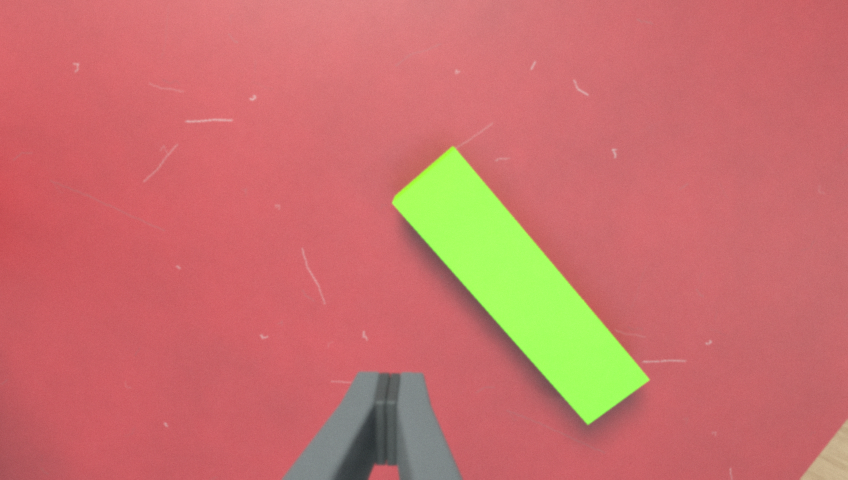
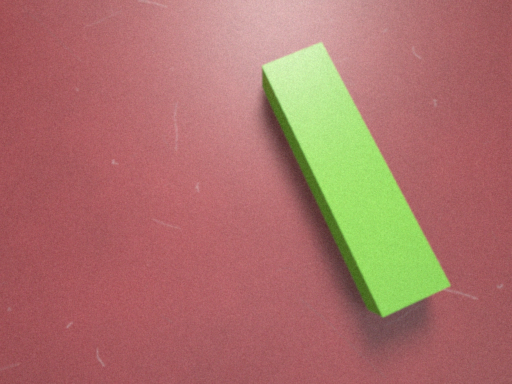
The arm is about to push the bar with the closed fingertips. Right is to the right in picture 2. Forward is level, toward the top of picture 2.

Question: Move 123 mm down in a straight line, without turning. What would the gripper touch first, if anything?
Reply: Nothing
